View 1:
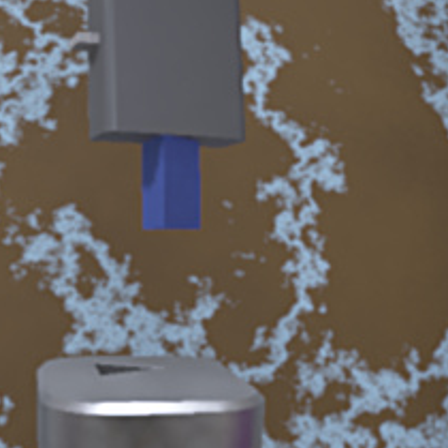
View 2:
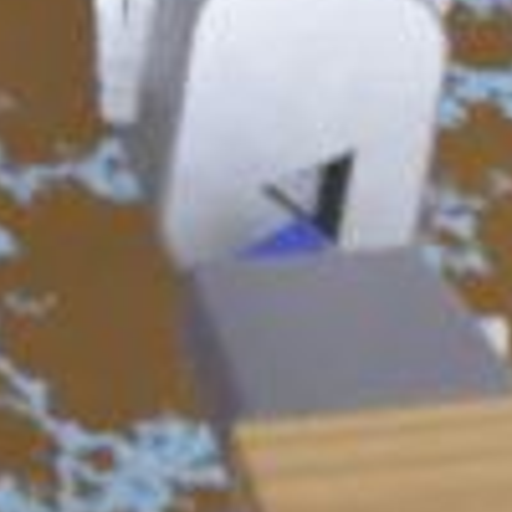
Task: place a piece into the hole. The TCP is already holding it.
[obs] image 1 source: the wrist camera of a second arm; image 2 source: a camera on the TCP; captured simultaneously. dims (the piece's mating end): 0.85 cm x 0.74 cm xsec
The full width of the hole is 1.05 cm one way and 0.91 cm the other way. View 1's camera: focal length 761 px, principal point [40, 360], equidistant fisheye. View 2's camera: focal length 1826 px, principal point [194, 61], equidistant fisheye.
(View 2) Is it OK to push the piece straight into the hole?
Not yet. Tilt the piece's rear end 2° toward the top of the picture, pivoting on its leading end. Roll it 11° clockwise, as seen from its rear end. Move the piece 8 mm to the right. Then push it straight in.
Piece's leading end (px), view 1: [169, 229]
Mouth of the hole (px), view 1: [119, 367]
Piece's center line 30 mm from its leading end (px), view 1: [164, 25]
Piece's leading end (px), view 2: [279, 256]
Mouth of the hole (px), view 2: [317, 196]
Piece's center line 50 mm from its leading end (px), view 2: [406, 492]
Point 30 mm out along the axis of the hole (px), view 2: [385, 281]
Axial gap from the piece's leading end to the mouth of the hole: 20 mm
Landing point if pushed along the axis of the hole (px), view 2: [245, 203]
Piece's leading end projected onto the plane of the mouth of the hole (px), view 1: [168, 364]

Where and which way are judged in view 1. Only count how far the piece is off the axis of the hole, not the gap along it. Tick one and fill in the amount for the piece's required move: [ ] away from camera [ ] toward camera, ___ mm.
Toward camera, 3 mm

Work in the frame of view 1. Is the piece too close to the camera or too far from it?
Too far
